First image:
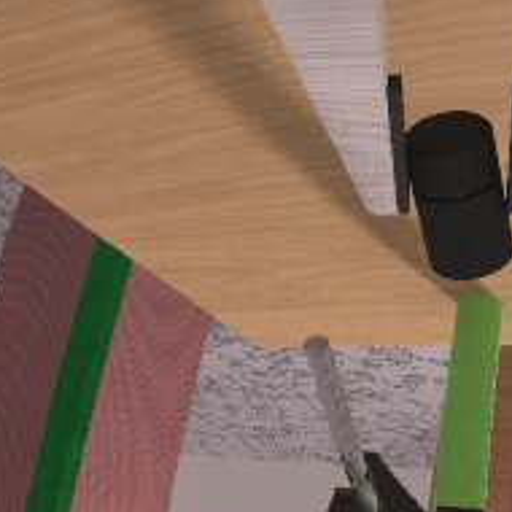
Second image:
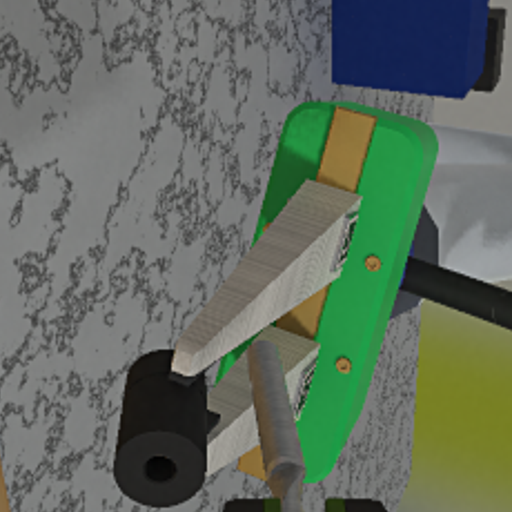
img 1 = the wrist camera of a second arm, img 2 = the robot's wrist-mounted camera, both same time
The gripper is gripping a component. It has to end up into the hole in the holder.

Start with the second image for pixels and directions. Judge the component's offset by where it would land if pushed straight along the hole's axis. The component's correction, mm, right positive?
-17.3 mm

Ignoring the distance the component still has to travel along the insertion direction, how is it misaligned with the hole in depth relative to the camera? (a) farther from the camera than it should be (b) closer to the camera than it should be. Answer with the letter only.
b

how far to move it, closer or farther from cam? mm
farther, 29.3 mm

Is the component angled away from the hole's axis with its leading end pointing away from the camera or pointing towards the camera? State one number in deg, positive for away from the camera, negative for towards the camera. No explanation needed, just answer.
1

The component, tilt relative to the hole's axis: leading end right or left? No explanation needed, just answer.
left

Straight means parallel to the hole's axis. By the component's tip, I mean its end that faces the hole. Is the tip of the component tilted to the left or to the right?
The tip is tilted to the left.
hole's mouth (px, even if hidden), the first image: (471, 254)
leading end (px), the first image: (315, 341)
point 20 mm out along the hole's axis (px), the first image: (488, 333)
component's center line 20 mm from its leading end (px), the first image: (338, 417)
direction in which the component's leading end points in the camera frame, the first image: [-0.16, -0.80, -0.58]
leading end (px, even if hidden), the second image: (262, 352)
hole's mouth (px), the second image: (159, 470)
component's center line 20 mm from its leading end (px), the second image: (277, 431)
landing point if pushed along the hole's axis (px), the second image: (259, 325)
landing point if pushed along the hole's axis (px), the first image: (303, 308)

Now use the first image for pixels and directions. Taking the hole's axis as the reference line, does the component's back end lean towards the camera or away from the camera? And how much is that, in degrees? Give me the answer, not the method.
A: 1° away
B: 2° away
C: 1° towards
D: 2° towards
D

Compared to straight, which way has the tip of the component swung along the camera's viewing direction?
Away from the camera
